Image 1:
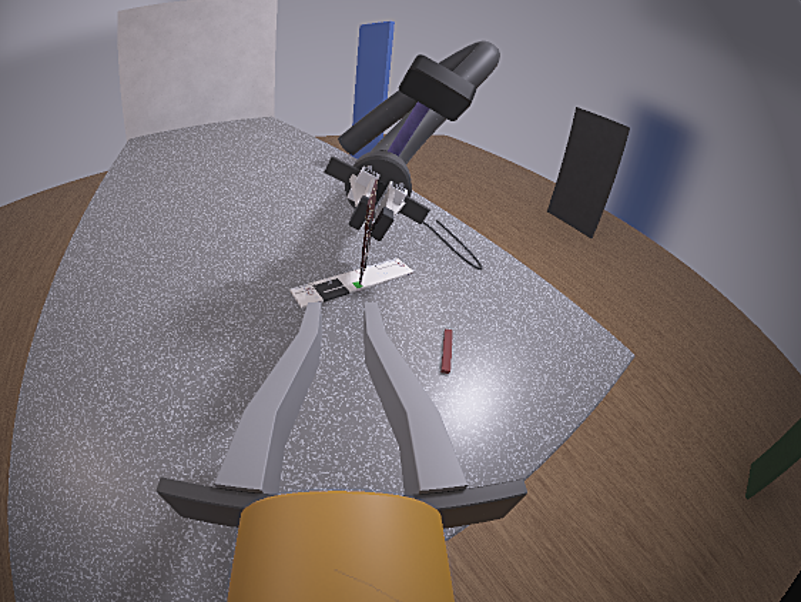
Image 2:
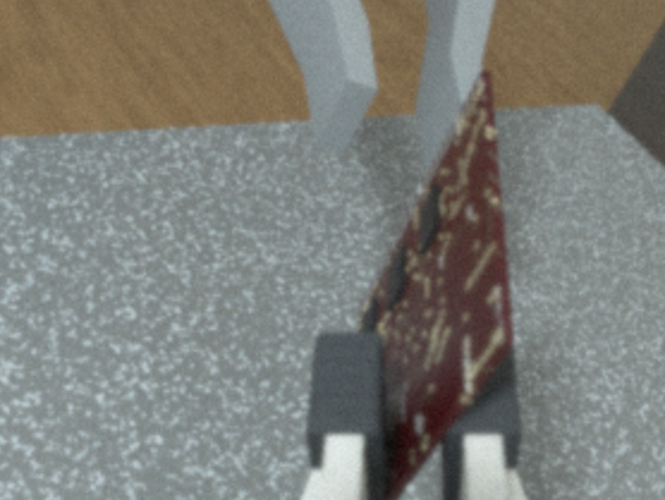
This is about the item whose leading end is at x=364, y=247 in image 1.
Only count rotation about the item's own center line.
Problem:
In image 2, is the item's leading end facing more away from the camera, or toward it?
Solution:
away
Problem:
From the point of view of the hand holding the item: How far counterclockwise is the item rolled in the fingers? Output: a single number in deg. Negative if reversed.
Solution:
-22
